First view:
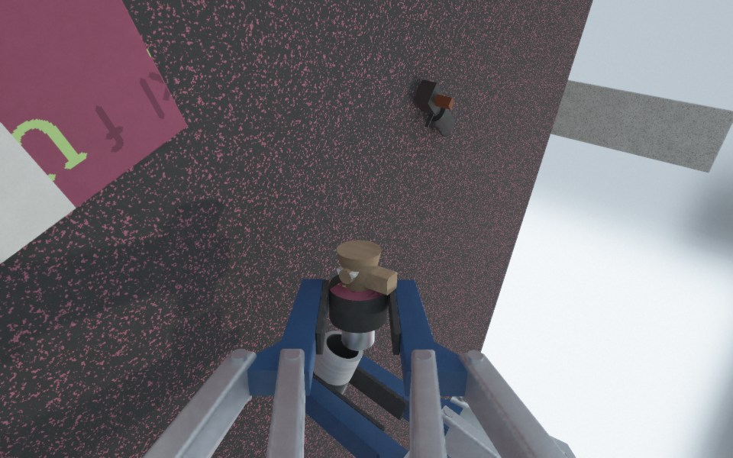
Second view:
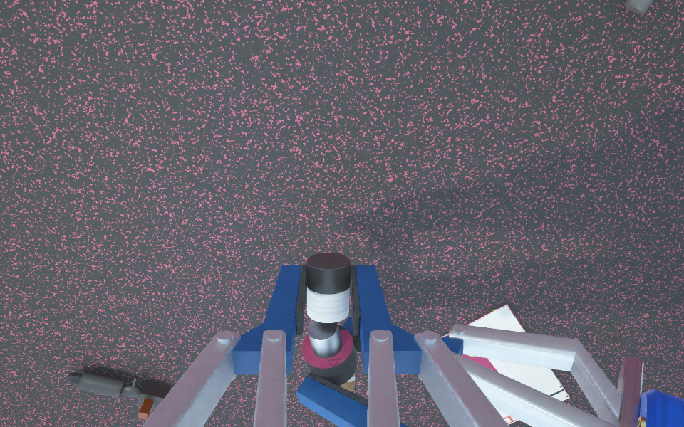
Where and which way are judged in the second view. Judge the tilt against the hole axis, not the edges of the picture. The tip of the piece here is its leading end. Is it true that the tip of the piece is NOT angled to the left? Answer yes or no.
no
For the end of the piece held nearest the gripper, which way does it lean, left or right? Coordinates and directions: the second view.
right
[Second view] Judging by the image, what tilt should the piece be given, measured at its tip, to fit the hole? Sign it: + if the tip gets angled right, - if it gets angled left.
10°
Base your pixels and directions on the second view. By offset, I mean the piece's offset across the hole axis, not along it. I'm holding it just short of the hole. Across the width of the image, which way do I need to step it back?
To the right.
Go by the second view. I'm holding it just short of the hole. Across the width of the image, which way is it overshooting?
To the left.
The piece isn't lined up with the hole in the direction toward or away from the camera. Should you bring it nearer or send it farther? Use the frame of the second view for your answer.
Farther
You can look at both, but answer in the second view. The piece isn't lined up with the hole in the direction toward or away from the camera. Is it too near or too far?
Too near
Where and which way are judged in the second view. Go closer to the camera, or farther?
Farther.
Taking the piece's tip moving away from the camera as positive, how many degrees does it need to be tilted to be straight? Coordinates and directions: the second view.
19°
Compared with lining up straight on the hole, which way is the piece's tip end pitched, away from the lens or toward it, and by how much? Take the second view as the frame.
Toward the lens, 19°
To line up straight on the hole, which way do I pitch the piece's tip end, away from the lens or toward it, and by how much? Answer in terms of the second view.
Away from the lens, 19°
